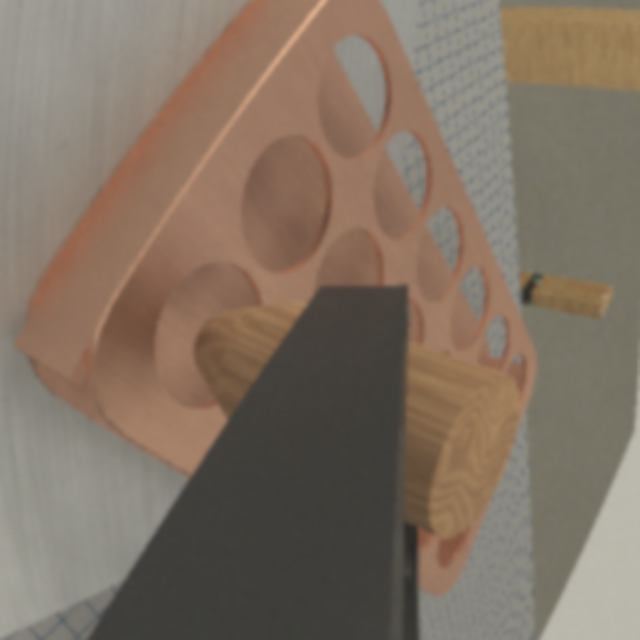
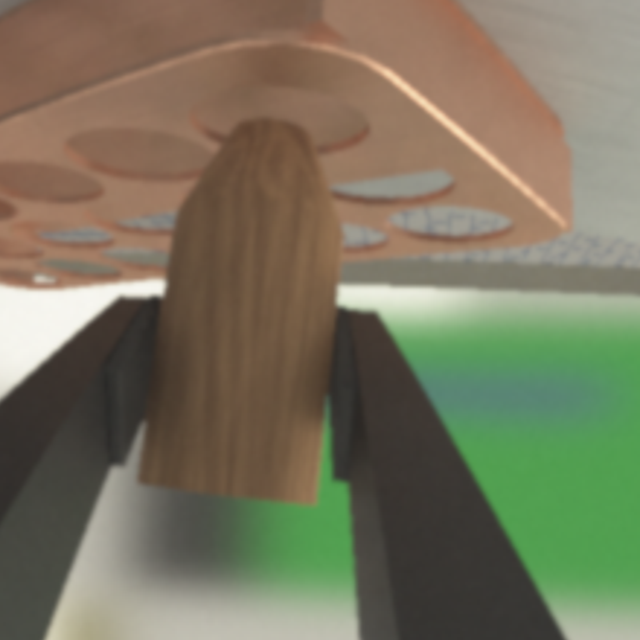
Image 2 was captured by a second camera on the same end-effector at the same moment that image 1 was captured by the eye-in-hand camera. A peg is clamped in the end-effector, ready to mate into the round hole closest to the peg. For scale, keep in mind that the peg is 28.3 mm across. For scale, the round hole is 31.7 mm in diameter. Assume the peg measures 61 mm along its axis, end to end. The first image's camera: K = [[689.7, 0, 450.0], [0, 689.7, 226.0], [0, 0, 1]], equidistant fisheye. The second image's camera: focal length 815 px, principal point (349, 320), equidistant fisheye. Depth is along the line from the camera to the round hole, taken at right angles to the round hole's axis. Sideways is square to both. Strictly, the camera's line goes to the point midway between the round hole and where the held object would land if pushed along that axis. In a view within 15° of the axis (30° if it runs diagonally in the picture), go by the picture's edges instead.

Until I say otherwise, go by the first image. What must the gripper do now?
Swing the peg's tail end 5 deg up in the image, pivoting on its leading end. Then guide it straight in.
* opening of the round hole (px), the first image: (213, 336)
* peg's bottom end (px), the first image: (220, 344)
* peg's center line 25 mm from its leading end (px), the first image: (308, 386)
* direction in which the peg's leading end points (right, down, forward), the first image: [-0.85, -0.20, 0.49]
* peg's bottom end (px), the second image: (273, 136)
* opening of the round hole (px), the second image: (279, 124)
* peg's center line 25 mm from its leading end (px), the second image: (253, 274)
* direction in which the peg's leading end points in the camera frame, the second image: [0.10, -0.97, 0.22]
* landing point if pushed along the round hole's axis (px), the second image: (274, 122)
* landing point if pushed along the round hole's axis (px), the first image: (211, 341)
